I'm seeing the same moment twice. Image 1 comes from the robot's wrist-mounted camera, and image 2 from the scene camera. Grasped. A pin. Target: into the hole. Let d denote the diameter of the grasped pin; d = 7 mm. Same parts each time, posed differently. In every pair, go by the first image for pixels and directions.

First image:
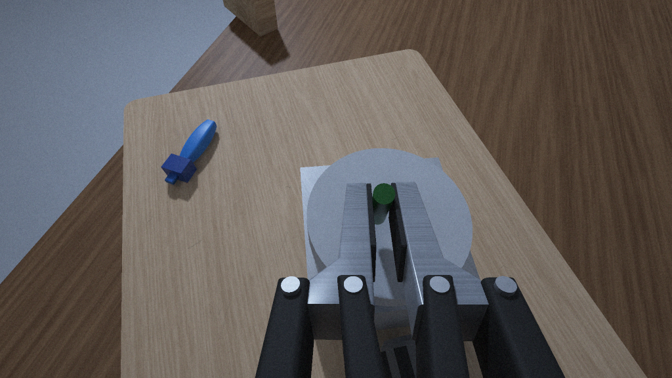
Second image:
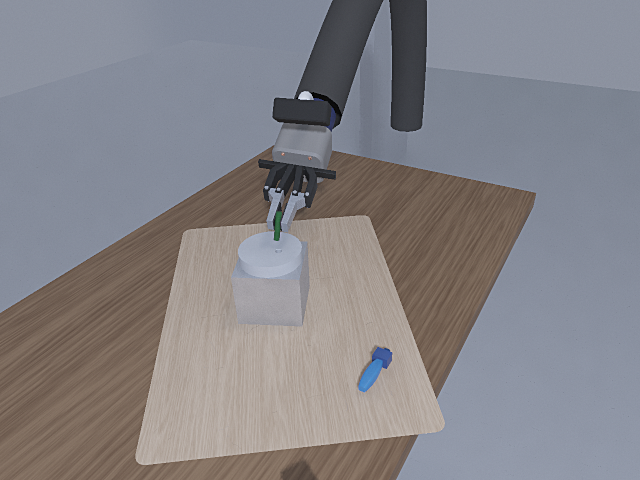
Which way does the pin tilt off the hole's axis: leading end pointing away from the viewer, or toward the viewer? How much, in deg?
14.4° away

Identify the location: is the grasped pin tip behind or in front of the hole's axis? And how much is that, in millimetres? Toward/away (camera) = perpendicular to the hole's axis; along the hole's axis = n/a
7 mm in front
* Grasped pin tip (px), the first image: [377, 216]
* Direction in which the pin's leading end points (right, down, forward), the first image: [0.06, 0.30, 0.95]

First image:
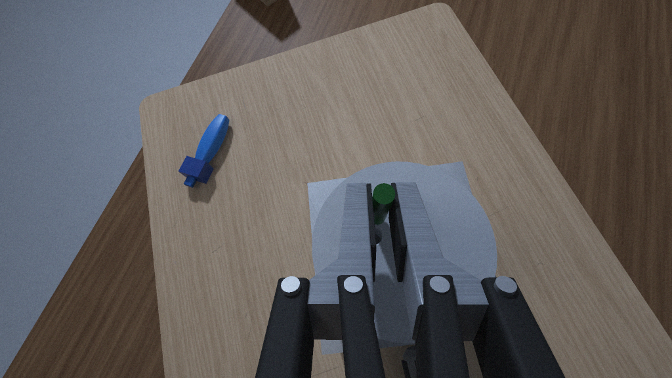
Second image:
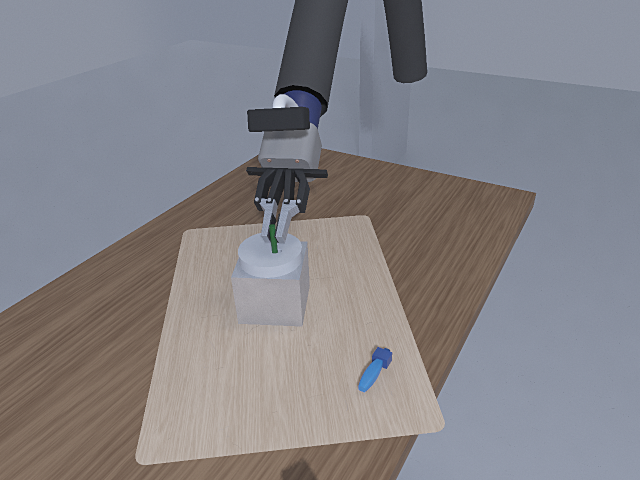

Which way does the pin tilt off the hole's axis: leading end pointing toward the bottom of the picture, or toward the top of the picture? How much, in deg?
4.0° up

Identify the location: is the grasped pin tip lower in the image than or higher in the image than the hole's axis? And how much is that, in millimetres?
7 mm higher
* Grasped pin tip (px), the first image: [377, 216]
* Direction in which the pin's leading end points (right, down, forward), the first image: [0.06, 0.30, 0.95]

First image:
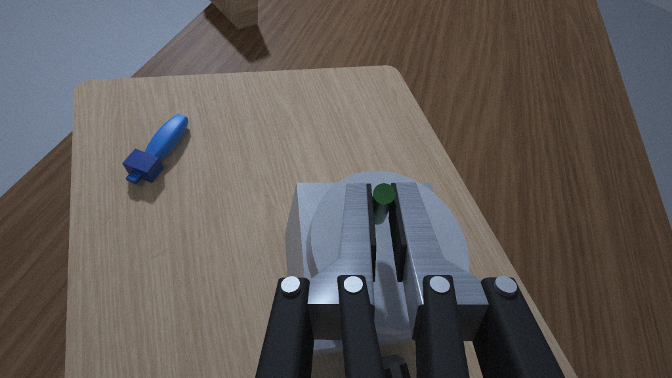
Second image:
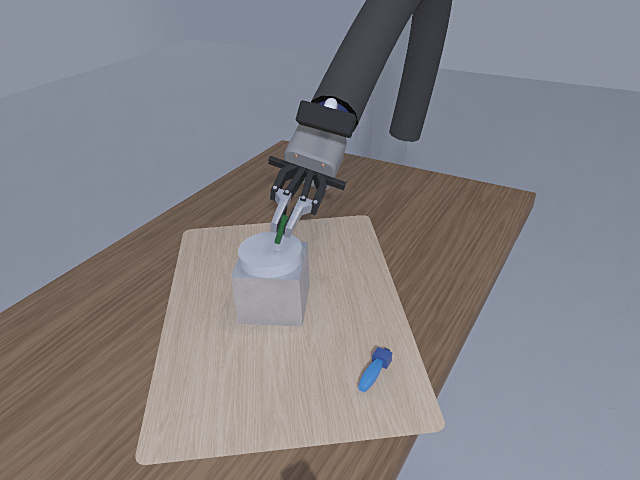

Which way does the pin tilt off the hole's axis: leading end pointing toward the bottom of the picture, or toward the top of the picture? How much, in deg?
13.4° up

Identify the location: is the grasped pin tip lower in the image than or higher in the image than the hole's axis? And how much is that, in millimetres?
2 mm higher
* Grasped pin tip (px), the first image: [377, 216]
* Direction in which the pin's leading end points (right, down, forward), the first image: [0.06, 0.30, 0.95]

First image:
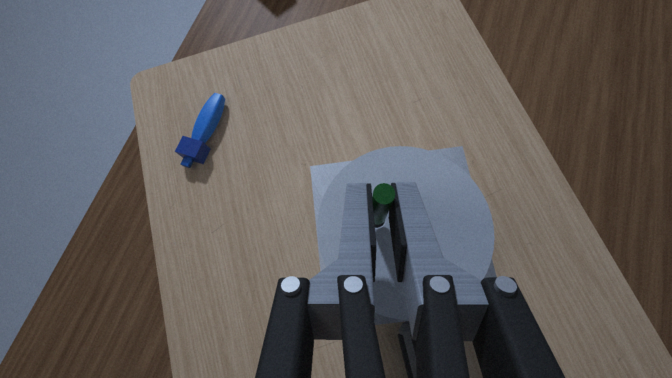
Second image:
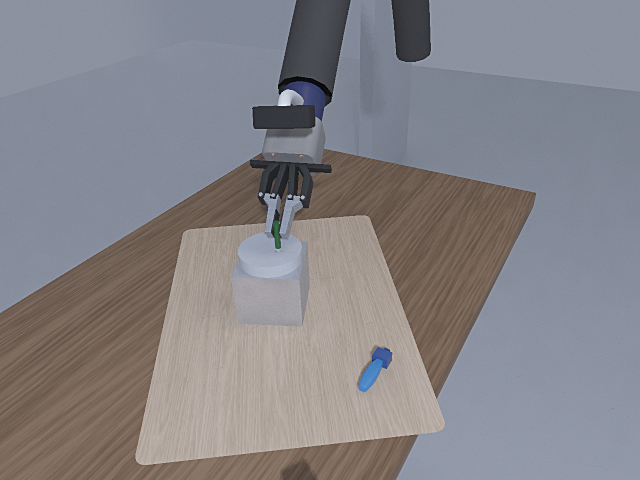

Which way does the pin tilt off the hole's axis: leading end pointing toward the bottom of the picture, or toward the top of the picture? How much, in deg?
0.0°

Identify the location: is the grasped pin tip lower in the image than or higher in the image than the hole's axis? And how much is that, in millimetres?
0 mm
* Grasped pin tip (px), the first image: [377, 216]
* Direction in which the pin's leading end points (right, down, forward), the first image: [0.06, 0.30, 0.95]

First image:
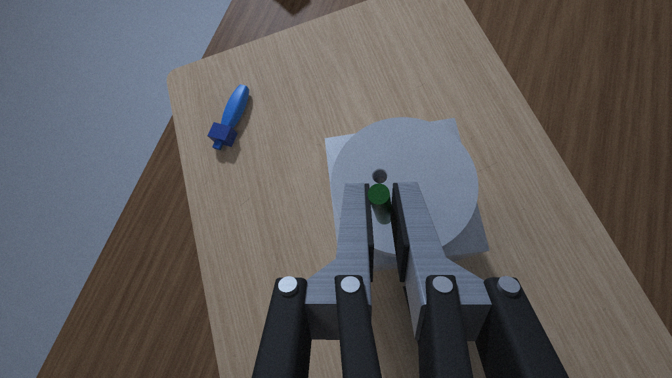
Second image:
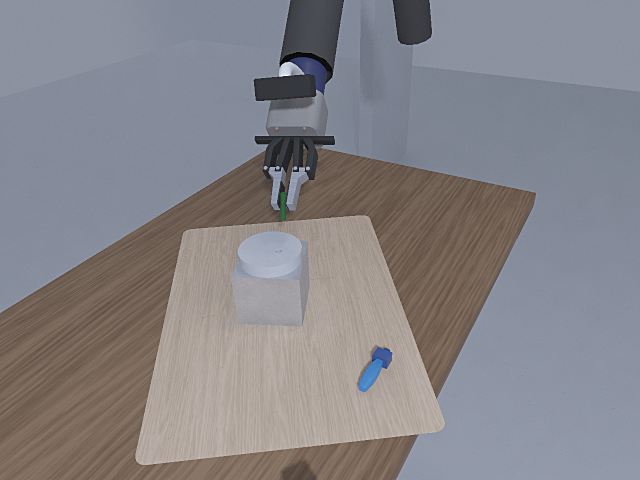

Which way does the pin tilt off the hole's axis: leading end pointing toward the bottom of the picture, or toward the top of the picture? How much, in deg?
0.0°

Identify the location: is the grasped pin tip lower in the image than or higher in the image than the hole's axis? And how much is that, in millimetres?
27 mm lower
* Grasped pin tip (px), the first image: [384, 216]
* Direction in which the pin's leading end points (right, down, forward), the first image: [0.20, 0.29, 0.94]
